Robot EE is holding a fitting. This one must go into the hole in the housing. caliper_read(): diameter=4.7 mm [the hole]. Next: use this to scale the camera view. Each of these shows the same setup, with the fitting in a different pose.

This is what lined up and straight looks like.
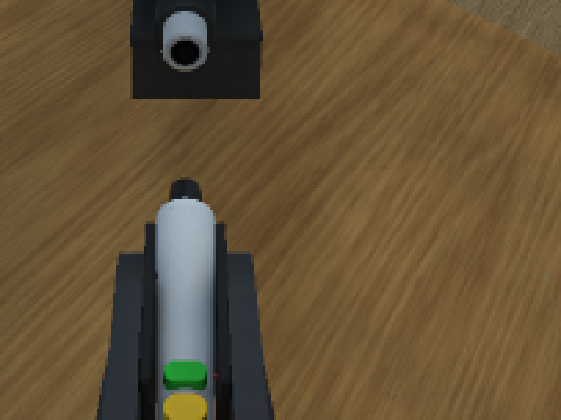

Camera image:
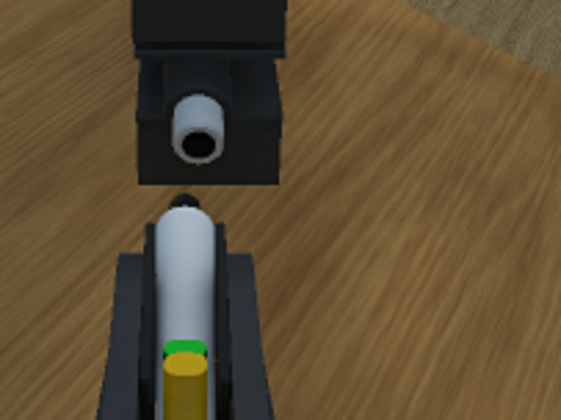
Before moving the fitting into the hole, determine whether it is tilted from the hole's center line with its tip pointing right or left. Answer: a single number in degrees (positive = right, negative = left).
-0.2
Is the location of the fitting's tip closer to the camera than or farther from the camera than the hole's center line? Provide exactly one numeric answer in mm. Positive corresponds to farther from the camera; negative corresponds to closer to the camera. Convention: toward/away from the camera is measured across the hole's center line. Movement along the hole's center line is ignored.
-0.1
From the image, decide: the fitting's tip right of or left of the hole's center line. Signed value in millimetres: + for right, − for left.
-2.0
